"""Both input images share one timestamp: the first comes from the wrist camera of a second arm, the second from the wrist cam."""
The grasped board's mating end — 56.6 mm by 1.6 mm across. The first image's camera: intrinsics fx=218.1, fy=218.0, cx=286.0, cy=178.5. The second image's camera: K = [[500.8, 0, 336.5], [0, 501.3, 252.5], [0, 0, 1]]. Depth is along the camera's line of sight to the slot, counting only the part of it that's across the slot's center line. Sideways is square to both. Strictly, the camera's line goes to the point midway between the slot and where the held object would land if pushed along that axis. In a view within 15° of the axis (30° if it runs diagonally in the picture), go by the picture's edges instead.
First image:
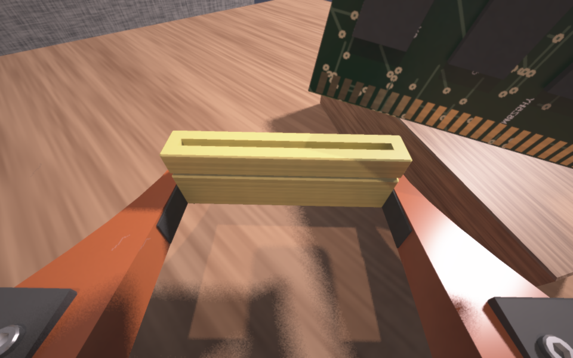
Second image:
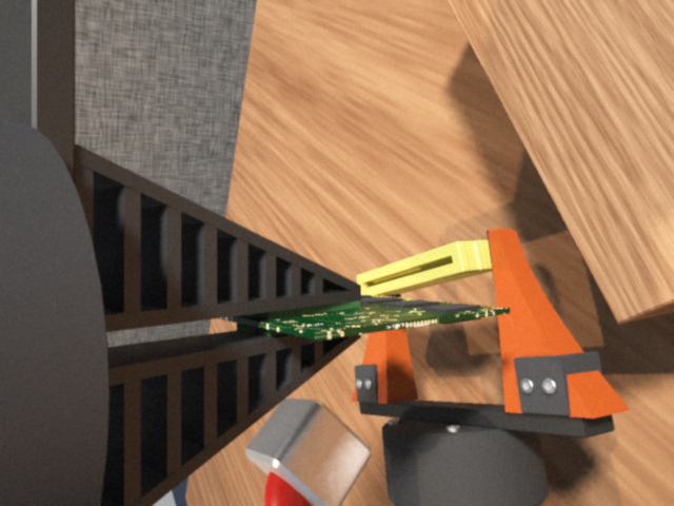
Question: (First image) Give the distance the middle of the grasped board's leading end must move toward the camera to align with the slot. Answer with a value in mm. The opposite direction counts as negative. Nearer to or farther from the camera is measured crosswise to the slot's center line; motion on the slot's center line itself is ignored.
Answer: -1.0
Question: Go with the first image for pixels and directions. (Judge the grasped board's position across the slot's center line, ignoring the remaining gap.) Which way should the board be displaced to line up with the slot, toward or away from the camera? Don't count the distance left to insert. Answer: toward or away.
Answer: away
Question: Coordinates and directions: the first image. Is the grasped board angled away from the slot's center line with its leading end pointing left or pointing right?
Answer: Left
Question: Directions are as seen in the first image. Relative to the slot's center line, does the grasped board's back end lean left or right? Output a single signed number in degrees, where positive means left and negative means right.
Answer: -8.2
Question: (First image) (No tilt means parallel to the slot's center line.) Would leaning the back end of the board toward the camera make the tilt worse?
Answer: No
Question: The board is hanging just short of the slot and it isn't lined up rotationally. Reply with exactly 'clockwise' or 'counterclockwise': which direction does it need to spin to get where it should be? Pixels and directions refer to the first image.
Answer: counterclockwise
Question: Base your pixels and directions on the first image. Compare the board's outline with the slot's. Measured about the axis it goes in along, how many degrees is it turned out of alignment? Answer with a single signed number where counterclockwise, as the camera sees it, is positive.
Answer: -12.7 degrees
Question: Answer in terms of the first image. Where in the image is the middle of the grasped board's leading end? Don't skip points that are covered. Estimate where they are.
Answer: (460, 134)
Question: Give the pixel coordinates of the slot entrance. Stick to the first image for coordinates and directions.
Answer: (286, 144)
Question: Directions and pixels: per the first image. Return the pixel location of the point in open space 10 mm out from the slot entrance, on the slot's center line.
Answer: (287, 112)
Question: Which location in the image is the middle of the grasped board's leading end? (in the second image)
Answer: (430, 302)
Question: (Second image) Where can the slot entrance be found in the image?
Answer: (401, 274)
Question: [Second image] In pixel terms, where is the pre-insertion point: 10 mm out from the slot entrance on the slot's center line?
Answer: (380, 276)
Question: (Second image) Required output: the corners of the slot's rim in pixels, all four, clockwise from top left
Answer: (361, 282), (451, 255), (453, 263), (362, 289)
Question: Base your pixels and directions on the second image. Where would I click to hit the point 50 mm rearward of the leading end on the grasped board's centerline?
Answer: (302, 315)
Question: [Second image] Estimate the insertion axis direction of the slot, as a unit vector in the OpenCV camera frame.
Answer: [0.86, -0.06, 0.51]
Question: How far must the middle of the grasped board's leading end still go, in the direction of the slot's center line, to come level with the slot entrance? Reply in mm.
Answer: 15.1 mm
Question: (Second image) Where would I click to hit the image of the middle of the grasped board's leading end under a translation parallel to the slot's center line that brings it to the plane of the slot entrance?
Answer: (464, 297)
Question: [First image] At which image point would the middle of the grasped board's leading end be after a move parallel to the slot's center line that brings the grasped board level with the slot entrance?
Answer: (419, 186)
